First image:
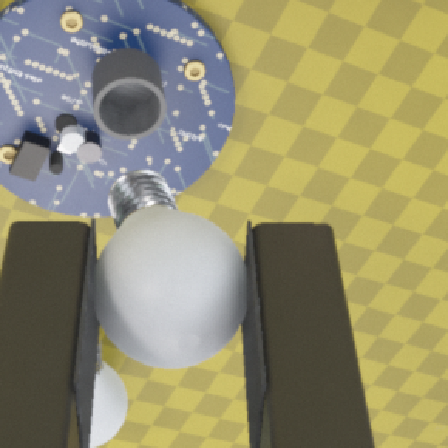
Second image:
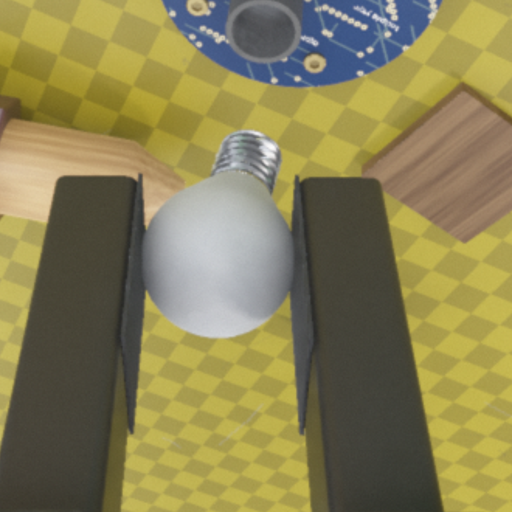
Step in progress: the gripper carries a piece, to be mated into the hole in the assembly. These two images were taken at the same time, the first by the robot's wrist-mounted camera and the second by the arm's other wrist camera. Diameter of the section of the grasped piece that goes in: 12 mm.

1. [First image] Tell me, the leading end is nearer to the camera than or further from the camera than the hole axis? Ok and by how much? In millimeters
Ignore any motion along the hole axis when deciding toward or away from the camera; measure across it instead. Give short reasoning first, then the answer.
The first image: leading end at (138, 194), hole at (130, 109)
The second image: leading end at (251, 151), hole at (263, 32)
Let g be the gap along the axis, d the offset away from the first image's camera, and s the offset to the right in the first image
s ≈ -0.2 mm
In the first image it looks 15.8 mm out along the axis: 0.54 g + 0.84 d = 15.8
In the second image it looks 22.3 mm out along the axis: 0.55 g - 0.83 d + 0.12 s = 22.3
Solving: g = 35.0 mm, d = -3.7 mm
=> 3.7 mm nearer
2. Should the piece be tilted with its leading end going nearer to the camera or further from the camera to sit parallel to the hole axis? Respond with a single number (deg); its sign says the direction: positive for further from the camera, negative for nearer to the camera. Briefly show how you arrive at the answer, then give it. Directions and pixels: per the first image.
If it were straight, the piece would be seen about 38° from end-on
It's seen about 37° from end-on
Its back end leans 38 - 37 = 1° nearer to the camera, so its leading end points further from the camera
=> -1
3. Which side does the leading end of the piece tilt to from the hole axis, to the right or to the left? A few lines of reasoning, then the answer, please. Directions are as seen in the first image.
Leading end at (138, 194)
30 mm back along its center line: (174, 300)
If it were straight, that would be at (151, 306)
The difference has a component of 23.8 px to the right
At about 6.16 px/mm, that's 23.8 / 6.16 = 3.9 mm
Its back end leans asin(3.9 / 30) = 7° that way, so its leading end points to the left
=> left
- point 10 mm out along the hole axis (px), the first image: (132, 135)
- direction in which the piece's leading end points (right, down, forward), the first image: [-0.22, -0.58, 0.78]
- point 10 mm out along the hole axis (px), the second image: (259, 59)
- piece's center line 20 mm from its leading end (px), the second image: (227, 228)
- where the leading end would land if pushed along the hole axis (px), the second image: (264, 46)
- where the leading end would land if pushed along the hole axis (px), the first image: (127, 95)
